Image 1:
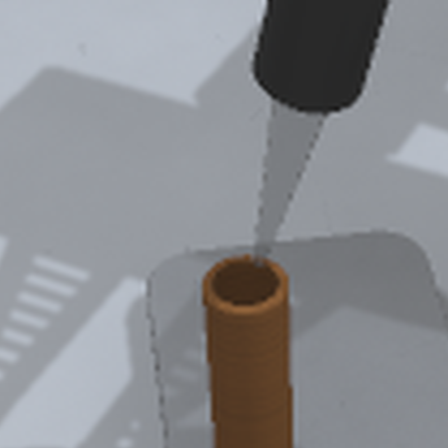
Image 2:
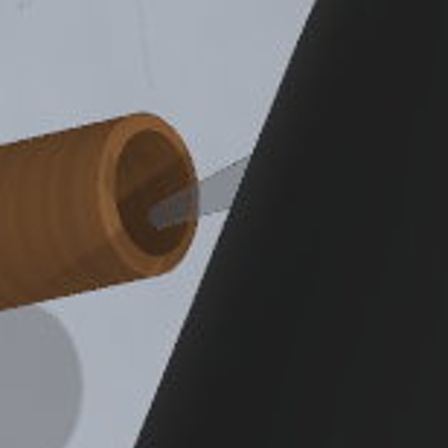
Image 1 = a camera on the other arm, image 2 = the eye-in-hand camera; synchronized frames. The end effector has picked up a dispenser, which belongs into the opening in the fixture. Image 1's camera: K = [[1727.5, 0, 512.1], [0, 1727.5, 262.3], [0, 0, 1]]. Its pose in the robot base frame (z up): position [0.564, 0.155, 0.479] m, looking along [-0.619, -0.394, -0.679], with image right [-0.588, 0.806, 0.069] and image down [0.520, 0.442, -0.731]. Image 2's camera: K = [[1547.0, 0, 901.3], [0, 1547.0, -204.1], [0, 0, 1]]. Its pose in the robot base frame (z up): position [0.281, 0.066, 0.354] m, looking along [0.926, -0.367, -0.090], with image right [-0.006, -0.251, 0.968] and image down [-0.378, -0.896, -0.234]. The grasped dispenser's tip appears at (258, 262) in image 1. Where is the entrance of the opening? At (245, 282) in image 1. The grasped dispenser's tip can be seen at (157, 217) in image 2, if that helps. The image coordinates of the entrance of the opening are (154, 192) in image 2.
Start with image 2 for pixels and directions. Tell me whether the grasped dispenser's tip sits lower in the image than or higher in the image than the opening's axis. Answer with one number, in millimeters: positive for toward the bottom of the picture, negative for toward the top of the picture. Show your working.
Tip at (157, 217), opening at (154, 192)
Gap along the axis ≈ 2.0 mm
Pushed straight in, it lands at (137, 221)
Its miss has a component of 25.0 px toward the bottom of the picture
Scale that way ≈ 10.82 px/mm
Offset = 25.0 / 10.82 = 2.3 mm
=> 2.3

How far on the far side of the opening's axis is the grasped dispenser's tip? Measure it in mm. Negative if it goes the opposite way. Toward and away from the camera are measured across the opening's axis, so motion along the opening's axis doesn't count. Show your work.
Image 2: tip at (157, 217), opening at (154, 192)
Image 1: tip at (258, 262), opening at (245, 282)
Let g be the gap along the axis, d the offset away from image 2's camera, and s the offset downward in image 2
s ≈ 2.3 mm
In image 2 it looks -0.1 mm out along the axis: 0.84 g + 0.54 d = -0.1
In image 1 it looks 2.5 mm across the axis (right is positive): -0.96 d - 0.26 s = 2.5
Solving: g = 2.0 mm, d = -3.2 mm
=> -3.2

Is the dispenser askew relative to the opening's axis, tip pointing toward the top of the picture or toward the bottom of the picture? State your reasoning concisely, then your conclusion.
Tip at (157, 217)
10 mm back along its center line: (242, 182)
If it were straight, that would be at (257, 194)
The difference has a component of 14.9 px toward the top of the picture
At about 11.09 px/mm, that's 14.9 / 11.09 = 1.3 mm
Its tail end leans asin(1.3 / 10) = 7° that way, so its tip points toward the bottom of the picture
=> down

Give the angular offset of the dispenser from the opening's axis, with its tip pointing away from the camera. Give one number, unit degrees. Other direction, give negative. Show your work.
If it were straight, the dispenser would be seen about 57° from end-on
It's seen about 48° from end-on
Its tail end leans 57 - 48 = 9° nearer to the camera, so its tip points further from the camera
=> 9
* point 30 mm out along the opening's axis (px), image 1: (239, 152)
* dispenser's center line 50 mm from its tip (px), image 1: (313, 53)
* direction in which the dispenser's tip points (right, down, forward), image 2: [-0.89, 0.38, 0.24]
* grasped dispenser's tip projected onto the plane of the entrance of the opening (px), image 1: (258, 270)
